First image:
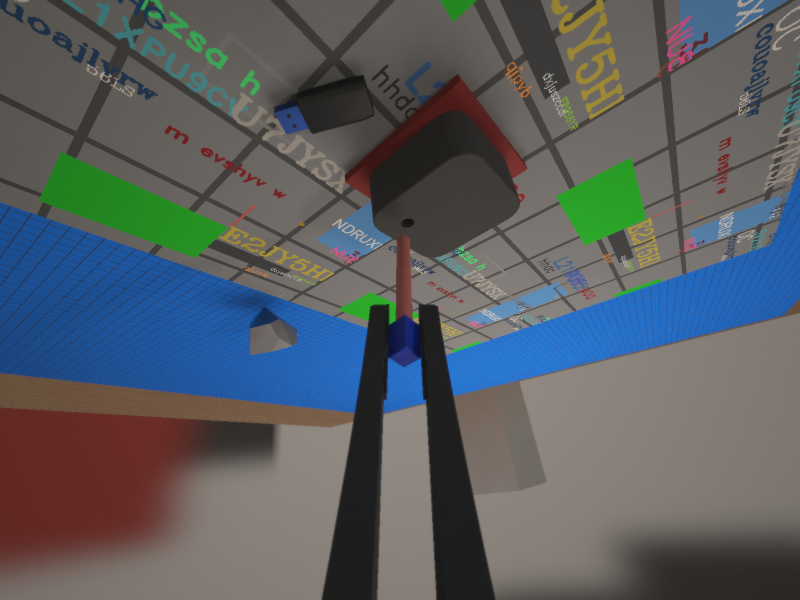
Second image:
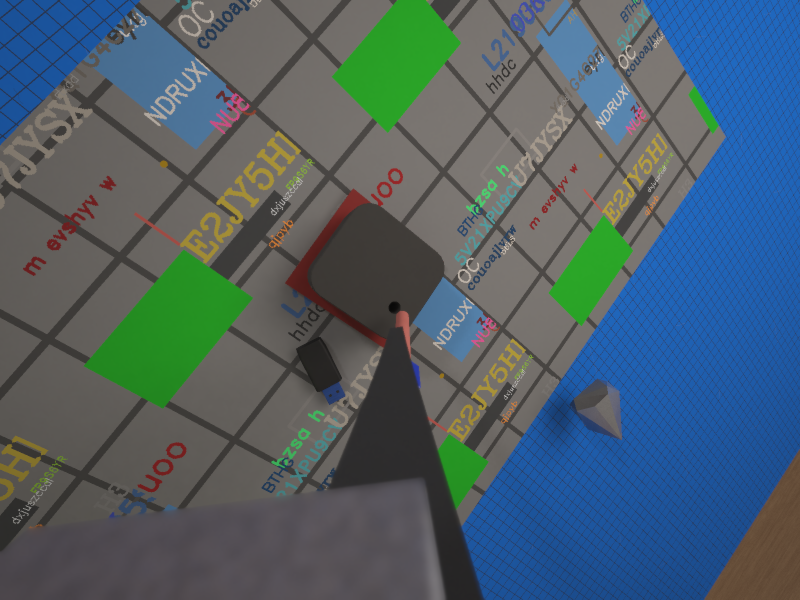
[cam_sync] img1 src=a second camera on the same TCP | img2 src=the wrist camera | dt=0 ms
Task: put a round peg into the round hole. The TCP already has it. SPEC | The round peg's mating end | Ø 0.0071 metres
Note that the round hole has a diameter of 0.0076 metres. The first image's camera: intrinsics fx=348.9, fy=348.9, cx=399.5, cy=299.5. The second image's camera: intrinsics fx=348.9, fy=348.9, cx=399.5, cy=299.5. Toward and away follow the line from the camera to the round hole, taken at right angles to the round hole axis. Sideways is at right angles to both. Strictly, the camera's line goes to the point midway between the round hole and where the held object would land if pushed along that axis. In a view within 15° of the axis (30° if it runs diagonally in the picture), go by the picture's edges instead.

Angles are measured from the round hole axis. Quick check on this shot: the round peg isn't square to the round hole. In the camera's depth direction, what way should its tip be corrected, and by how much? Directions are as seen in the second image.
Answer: Toward the camera, 12°
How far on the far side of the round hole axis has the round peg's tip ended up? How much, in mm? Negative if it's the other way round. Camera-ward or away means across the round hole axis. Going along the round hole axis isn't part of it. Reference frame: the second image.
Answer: 3
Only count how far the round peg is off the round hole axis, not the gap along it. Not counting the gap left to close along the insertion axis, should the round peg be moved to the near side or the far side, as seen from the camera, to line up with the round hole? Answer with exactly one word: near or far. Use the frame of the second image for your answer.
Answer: near
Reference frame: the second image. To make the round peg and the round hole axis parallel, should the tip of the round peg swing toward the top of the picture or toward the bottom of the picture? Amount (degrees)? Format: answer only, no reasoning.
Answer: down, 17°
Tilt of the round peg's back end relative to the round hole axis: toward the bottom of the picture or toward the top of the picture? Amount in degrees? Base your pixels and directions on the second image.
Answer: down, 17°
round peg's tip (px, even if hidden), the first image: (403, 240)
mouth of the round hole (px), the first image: (407, 223)
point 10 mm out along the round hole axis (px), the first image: (410, 237)
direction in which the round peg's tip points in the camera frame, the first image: [0.00, -0.68, 0.73]
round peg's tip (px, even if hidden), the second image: (402, 316)
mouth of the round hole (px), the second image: (394, 307)
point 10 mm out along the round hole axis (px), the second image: (399, 309)
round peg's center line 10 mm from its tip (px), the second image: (402, 322)
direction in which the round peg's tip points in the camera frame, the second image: [0.01, -0.28, 0.96]
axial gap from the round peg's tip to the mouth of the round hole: 11 mm
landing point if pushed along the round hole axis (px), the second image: (396, 313)
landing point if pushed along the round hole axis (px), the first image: (400, 224)
